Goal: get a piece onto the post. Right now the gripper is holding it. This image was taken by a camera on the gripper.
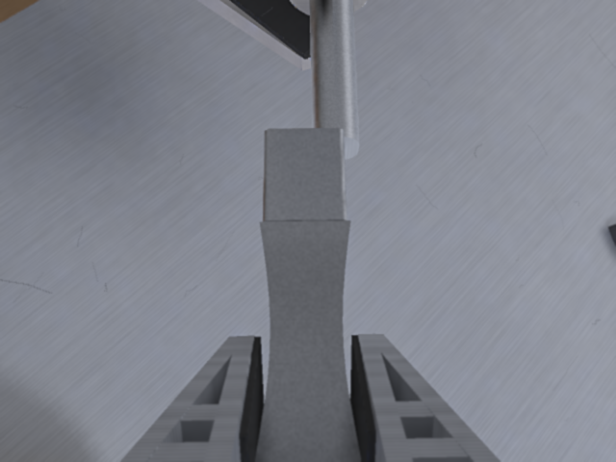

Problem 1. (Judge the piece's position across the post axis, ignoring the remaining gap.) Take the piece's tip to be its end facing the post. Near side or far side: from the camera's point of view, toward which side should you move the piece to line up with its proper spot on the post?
Far side
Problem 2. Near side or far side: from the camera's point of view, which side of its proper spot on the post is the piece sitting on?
Near side
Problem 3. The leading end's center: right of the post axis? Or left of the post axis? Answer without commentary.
Left
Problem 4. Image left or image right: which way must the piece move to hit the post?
Image right
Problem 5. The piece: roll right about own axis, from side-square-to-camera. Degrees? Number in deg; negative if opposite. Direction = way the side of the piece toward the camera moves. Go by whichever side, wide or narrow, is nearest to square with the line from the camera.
0.0
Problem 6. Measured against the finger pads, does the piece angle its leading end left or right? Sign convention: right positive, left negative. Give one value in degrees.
0.1
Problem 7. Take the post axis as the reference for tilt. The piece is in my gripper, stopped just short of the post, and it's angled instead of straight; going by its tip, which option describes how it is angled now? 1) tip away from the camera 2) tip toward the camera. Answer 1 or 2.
1
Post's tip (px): [335, 149]
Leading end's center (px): [304, 151]
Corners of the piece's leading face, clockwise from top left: [263, 127], [344, 126], [338, 171], [270, 172]
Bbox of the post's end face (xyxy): [312, 136, 359, 160]
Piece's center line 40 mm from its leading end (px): [307, 416]
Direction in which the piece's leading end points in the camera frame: [-0.01, -0.94, 0.34]
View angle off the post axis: 68.0 degrees
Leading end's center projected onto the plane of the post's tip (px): [304, 145]
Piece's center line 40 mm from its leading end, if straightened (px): [308, 414]
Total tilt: 6.7 degrees
